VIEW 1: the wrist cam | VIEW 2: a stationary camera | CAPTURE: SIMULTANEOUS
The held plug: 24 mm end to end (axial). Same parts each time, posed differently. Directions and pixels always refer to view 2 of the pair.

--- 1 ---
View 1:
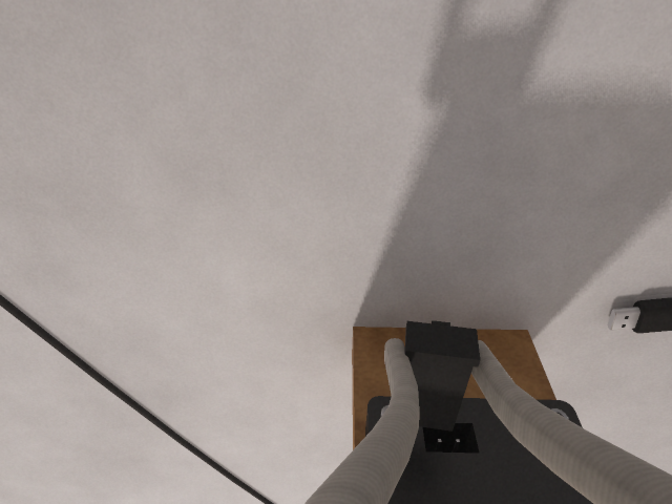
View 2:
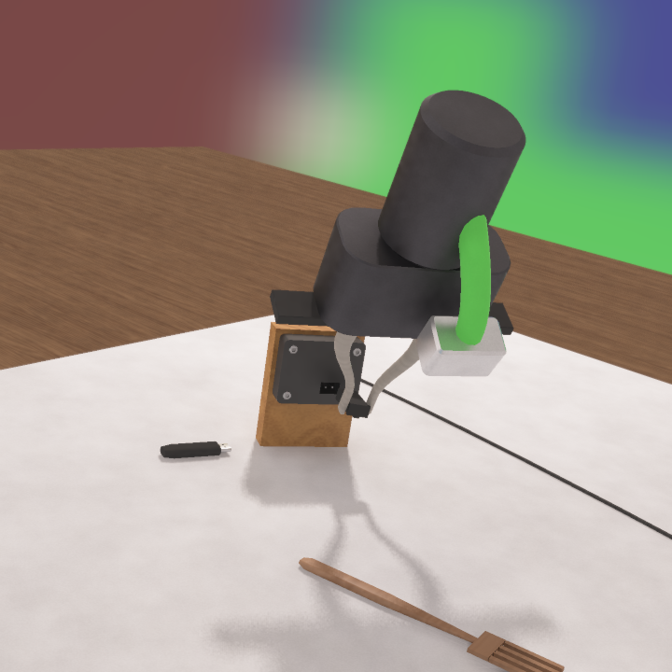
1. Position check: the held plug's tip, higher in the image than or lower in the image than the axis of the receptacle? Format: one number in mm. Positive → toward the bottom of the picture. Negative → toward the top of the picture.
1.1

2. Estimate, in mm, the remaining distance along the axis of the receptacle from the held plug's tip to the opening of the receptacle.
9.3 mm

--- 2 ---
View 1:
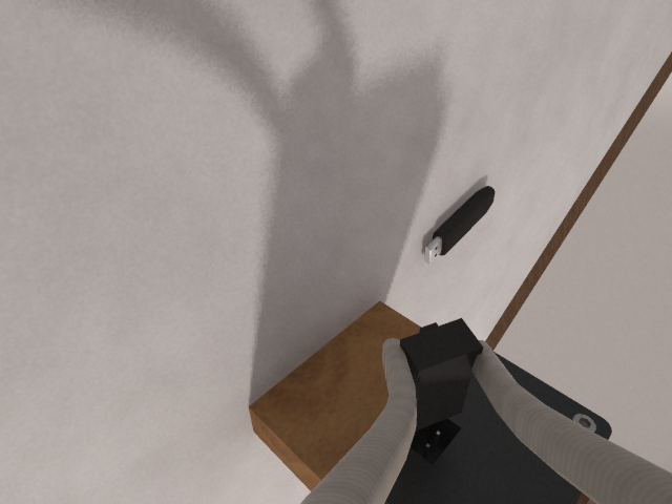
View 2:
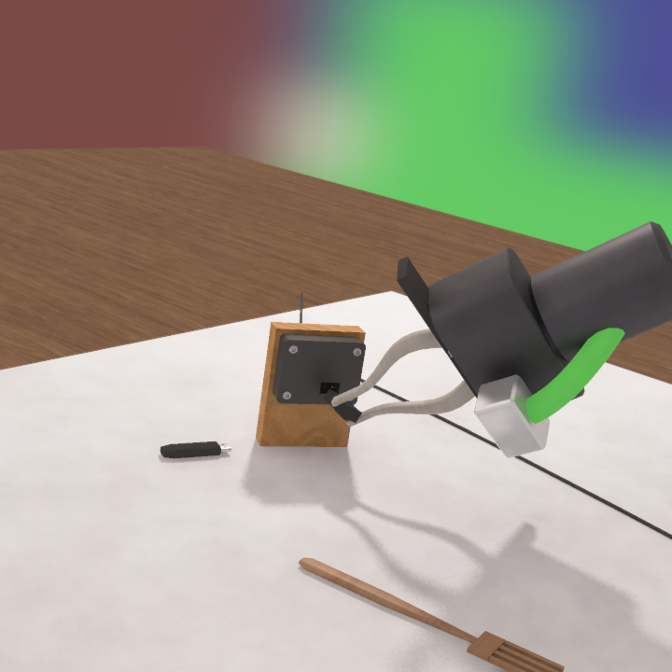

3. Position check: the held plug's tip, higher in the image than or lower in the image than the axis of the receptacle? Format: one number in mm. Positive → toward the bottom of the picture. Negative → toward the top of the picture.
2.3

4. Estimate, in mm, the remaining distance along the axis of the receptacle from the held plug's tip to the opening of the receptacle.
8.4 mm

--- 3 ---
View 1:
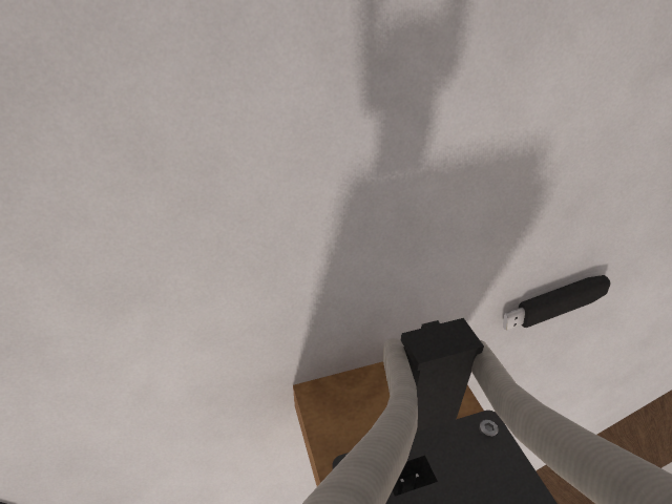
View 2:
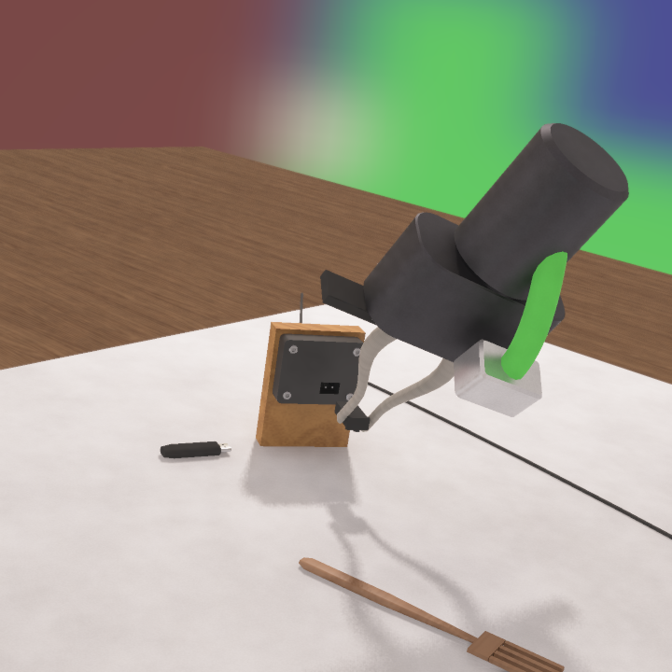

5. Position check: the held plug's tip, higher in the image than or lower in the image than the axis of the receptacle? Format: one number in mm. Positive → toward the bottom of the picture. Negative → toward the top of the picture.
0.0

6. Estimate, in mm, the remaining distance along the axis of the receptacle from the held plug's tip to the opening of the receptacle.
28.6 mm

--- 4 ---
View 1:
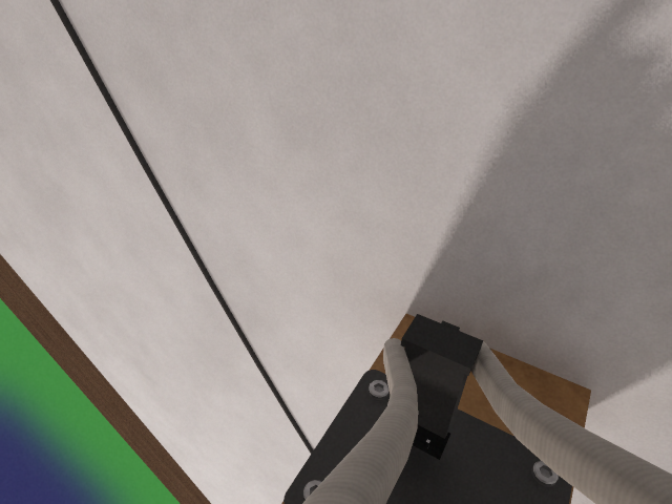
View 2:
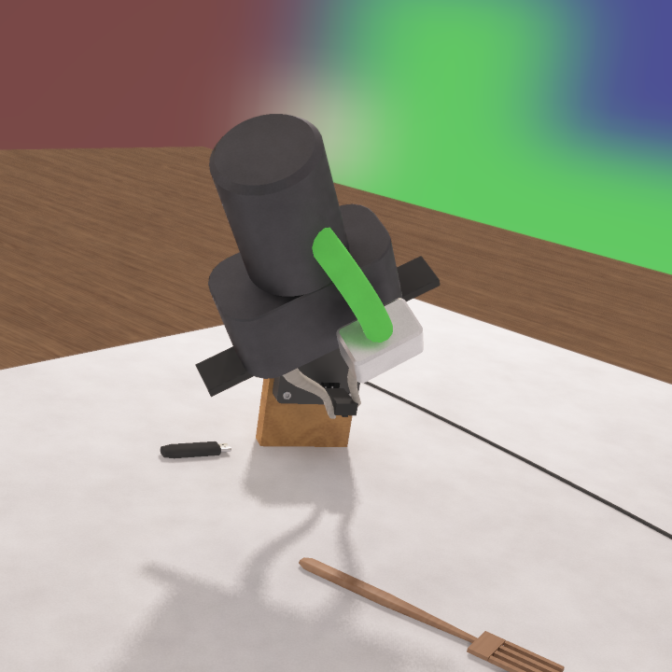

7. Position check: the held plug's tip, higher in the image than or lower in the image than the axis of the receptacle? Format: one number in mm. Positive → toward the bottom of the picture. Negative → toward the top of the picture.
0.1

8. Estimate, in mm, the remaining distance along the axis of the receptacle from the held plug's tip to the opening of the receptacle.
7.9 mm

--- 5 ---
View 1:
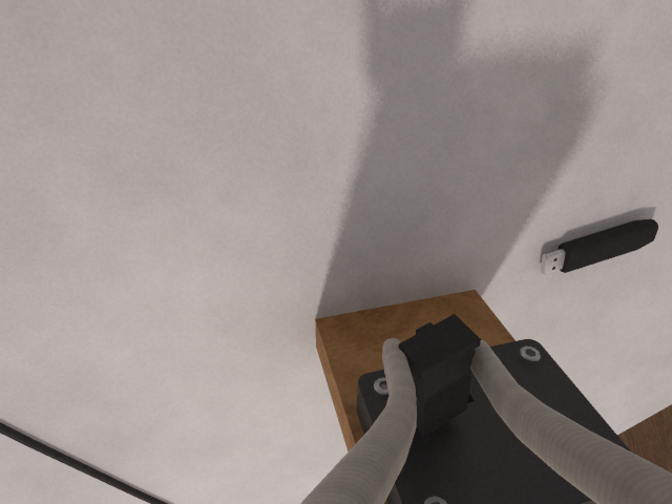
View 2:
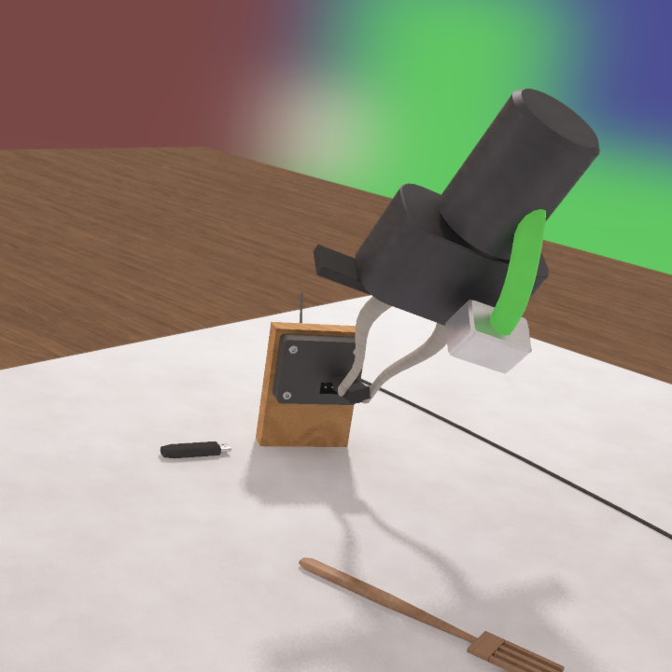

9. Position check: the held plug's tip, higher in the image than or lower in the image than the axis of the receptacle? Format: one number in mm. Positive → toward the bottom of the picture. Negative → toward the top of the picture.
-4.7

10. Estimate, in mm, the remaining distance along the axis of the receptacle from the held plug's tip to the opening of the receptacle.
3.1 mm
